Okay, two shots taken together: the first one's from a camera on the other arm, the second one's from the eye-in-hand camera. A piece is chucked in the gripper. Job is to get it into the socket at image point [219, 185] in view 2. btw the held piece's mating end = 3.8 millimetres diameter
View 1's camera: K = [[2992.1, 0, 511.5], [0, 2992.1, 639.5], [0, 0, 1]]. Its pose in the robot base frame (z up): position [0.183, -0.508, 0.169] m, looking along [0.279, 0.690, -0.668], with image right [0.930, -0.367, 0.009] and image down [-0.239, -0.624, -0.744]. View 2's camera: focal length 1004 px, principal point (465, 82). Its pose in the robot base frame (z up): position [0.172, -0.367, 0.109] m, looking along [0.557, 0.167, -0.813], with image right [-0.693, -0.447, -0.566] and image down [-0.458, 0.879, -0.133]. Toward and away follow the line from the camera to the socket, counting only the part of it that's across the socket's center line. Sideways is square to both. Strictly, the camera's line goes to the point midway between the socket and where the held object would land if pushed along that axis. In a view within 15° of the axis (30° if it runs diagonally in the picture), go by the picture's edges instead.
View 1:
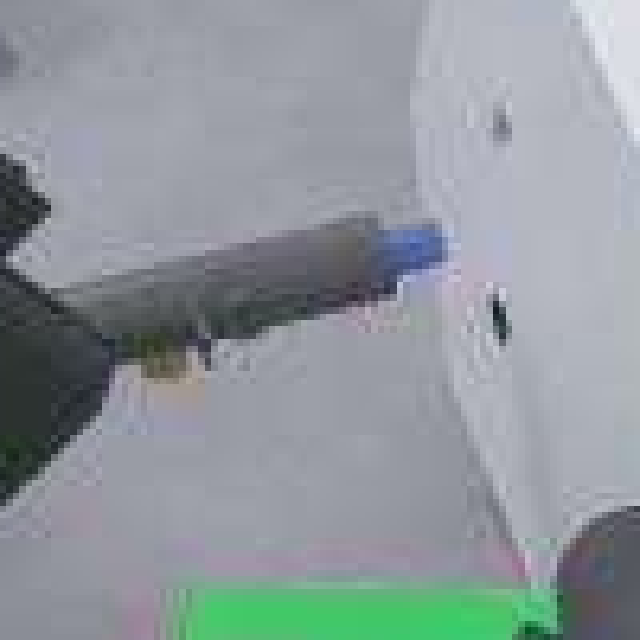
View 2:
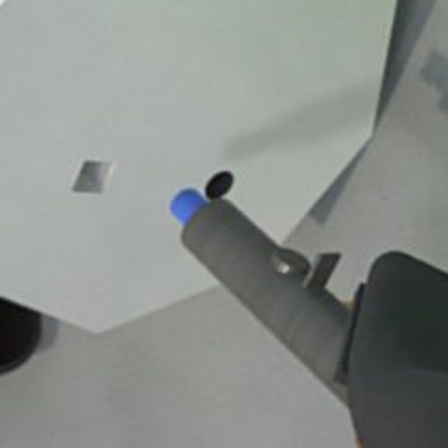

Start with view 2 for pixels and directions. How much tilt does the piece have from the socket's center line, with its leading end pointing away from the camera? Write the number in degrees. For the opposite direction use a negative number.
-3
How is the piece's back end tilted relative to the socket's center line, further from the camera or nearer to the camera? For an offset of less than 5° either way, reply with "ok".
ok
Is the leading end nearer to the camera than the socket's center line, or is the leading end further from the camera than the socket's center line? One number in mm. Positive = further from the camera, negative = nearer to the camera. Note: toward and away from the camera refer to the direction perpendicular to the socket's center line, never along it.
-8.6
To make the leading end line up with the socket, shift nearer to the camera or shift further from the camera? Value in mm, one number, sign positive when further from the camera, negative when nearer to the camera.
8.6
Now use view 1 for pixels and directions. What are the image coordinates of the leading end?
(438, 241)
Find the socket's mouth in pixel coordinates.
(499, 320)
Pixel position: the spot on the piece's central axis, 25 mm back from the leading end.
(136, 315)
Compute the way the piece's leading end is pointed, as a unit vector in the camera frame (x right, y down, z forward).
[0.93, -0.26, 0.24]
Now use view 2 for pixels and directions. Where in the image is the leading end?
(183, 201)
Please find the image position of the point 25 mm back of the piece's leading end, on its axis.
(324, 334)
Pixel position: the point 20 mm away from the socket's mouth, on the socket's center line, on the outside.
(317, 276)
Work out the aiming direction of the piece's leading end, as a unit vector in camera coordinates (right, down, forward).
[-0.71, -0.48, 0.52]
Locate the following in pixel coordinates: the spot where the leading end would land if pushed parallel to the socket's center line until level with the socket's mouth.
(158, 177)
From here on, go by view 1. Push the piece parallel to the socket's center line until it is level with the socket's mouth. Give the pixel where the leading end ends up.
(502, 227)
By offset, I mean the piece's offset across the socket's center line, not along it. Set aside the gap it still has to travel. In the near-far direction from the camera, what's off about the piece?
It's too near the camera.
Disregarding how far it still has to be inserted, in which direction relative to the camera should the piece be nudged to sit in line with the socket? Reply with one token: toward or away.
away
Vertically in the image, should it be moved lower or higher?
Lower
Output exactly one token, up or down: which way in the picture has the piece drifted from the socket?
up
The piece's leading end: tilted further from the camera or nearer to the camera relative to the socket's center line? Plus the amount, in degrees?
Nearer, 2°
